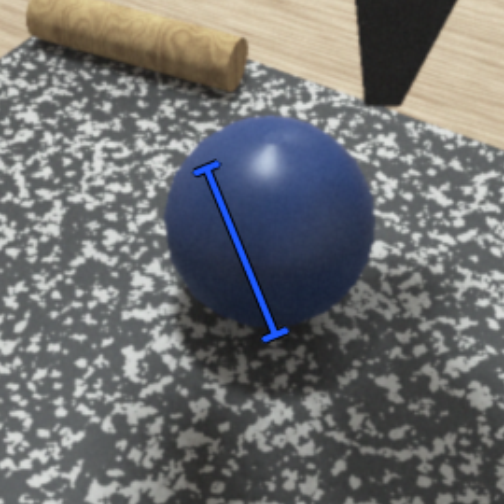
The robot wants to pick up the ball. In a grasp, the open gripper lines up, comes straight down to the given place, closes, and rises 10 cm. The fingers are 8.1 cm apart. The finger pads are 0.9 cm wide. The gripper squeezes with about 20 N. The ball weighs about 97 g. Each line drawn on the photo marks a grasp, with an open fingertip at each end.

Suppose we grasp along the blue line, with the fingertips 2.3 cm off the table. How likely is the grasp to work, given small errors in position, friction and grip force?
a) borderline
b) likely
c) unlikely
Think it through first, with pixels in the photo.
Open fingertips: [206, 168] and [275, 334]
Way in: clear.
The fingers overlap it by 4.4 cm from their tips.
Width at the pads: 6.5 cm
Once gripped, the pads press on it about 10° from head-on.
Weight: about 97 g
Center of mass: [269, 222], 1.0 cm horizontally from the middle of where it's gripped
The pads can hold that.
Answer: b
